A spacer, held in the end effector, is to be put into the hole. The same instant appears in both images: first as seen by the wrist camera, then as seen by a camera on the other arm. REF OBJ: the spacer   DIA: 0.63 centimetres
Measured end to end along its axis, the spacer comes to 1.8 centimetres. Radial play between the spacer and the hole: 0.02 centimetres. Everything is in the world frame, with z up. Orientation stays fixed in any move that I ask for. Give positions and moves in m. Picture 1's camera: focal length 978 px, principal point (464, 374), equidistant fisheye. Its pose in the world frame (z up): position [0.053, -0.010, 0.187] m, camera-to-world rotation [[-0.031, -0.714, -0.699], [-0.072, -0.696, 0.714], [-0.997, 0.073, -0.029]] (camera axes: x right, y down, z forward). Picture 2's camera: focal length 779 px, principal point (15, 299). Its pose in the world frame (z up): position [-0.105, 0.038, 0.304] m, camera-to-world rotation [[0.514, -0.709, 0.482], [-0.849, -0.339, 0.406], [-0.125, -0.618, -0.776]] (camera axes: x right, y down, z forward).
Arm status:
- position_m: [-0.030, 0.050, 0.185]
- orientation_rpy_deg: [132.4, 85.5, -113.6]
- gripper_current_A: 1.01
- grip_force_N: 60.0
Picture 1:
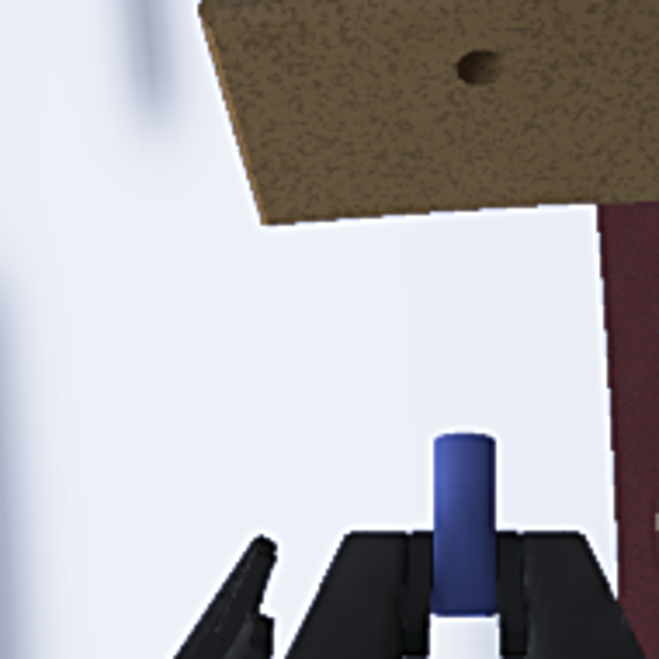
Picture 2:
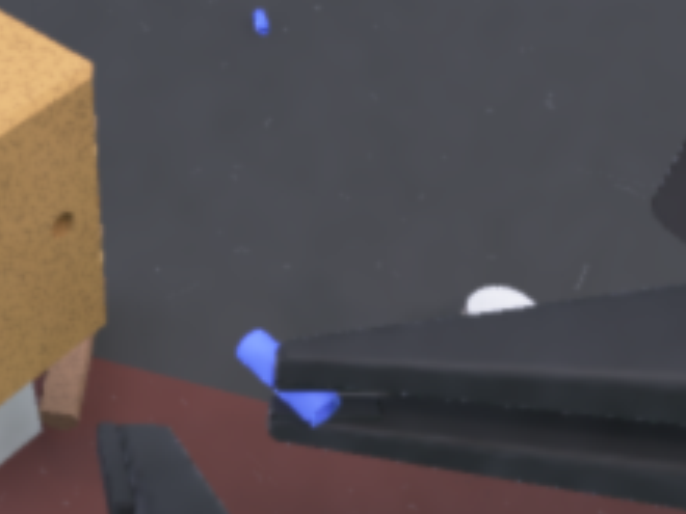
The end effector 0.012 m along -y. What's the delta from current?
[0.000, -0.012, 0.000]
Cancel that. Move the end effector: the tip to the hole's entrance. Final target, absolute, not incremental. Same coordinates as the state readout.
[-0.013, 0.099, 0.179]
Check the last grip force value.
60.0 N
